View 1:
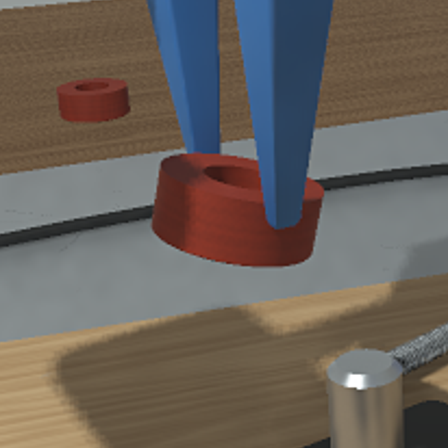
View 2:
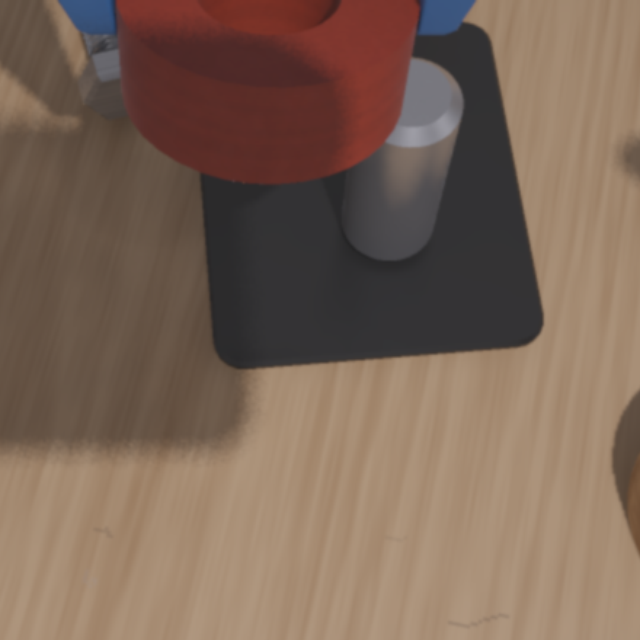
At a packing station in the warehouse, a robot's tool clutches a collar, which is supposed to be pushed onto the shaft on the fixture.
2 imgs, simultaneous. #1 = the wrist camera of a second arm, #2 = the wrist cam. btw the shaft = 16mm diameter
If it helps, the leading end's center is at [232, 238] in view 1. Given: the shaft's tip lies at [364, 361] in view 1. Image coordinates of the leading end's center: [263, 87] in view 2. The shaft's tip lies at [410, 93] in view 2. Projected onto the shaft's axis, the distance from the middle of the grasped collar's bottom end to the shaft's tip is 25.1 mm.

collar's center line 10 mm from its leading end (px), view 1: [240, 193]
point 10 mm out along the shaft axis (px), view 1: [362, 319]
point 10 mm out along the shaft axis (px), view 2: [419, 46]
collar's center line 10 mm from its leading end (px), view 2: [266, 15]
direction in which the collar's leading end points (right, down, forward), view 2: [-0.05, 0.57, 0.82]
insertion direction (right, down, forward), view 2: [0.00, 0.35, 0.94]
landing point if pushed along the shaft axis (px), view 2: [263, 202]
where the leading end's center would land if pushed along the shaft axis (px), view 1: [241, 345]
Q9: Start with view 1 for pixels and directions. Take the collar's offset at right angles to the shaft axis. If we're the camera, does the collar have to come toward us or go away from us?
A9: toward us
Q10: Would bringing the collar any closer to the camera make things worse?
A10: No
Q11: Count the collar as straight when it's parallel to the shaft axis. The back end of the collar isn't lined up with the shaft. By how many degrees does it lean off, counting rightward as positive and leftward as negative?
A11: +14°
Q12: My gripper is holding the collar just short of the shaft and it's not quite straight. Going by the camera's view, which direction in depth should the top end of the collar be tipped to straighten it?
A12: Toward the camera
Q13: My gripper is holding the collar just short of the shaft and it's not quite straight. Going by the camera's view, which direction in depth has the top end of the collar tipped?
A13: Away from the camera
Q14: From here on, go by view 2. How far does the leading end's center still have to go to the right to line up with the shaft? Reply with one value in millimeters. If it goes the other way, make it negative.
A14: 19.5
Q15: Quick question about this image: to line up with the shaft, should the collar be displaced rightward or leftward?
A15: It should be displaced rightward.
